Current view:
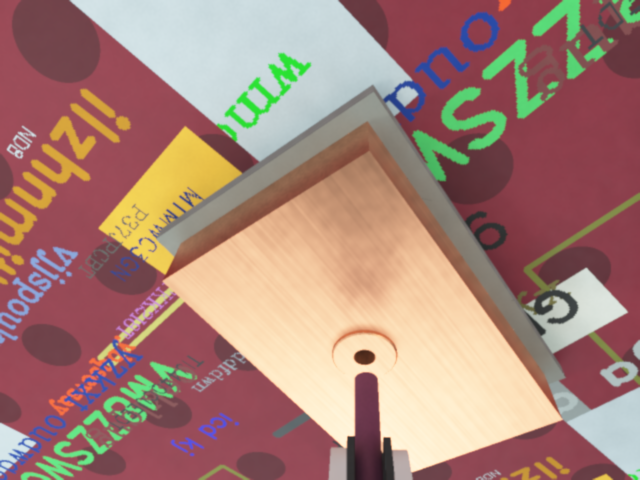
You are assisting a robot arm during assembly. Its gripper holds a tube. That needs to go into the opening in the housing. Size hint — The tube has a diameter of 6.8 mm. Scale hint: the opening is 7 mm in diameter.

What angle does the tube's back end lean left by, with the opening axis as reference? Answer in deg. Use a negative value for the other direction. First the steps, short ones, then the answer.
Tip at (366, 380)
20 mm back along its center line: (367, 441)
If it were straight, that would be at (367, 441)
The difference has a component of 0.0 px right
At about 3.95 px/mm, that's 0.0 / 3.95 = 0.0 mm
Its back end leans asin(0.0 / 20) = 0° that way
Answer: 0
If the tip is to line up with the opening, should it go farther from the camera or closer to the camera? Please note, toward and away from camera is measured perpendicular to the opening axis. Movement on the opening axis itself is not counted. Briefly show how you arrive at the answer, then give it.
Tip at (366, 380), opening at (364, 357)
Gap along the axis ≈ 14.2 mm
Pushed straight in, it lands at (365, 344)
Its miss has a component of 13.2 px closer to the camera
Scale that way ≈ 2.29 px/mm
Offset = 13.2 / 2.29 = 5.8 mm
Answer: Farther
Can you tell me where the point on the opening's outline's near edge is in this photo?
(364, 349)
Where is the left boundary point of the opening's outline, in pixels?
(353, 357)
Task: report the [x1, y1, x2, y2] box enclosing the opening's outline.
[353, 349, 375, 365]
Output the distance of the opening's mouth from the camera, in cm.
16.8 cm
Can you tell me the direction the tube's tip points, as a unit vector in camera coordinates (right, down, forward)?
[0.05, -0.55, 0.83]
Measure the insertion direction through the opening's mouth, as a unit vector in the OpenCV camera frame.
[0.05, -0.55, 0.83]
